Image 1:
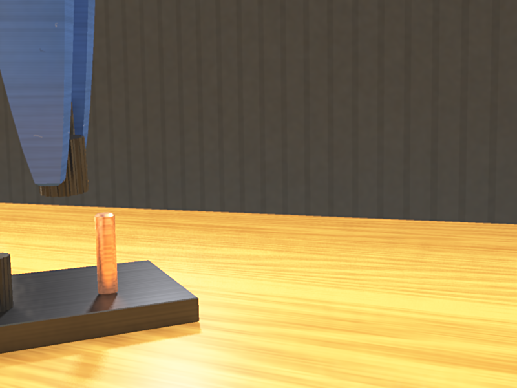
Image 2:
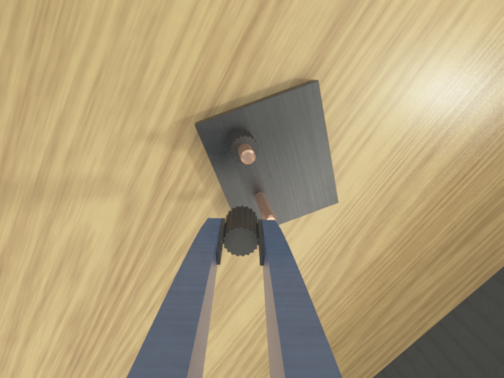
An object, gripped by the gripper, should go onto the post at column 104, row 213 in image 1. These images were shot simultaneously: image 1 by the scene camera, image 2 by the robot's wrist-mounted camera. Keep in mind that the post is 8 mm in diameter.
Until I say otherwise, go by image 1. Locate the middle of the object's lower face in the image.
x=64, y=191

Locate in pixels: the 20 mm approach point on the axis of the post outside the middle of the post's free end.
x=102, y=164

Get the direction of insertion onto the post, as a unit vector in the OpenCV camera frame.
[0.02, 1.00, 0.09]

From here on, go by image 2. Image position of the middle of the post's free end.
x=270, y=221

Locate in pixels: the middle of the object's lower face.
x=241, y=219

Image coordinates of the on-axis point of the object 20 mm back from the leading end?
x=240, y=242

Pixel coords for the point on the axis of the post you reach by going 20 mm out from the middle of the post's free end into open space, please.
x=279, y=242

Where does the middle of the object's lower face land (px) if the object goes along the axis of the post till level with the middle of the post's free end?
x=239, y=208

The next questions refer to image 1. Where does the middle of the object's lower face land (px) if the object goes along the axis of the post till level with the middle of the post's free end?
x=66, y=220

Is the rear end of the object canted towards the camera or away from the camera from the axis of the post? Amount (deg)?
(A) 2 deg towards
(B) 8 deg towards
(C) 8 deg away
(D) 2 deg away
B

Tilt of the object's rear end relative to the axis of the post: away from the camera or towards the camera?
Towards

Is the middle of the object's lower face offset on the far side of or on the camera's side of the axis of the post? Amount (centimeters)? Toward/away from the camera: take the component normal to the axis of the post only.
Camera's side, 1.68 cm

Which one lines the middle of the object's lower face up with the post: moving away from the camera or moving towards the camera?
Away

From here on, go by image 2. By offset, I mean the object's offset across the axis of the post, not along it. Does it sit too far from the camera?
No.

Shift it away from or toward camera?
Away

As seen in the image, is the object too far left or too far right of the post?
Too far left

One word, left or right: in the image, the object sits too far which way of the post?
left
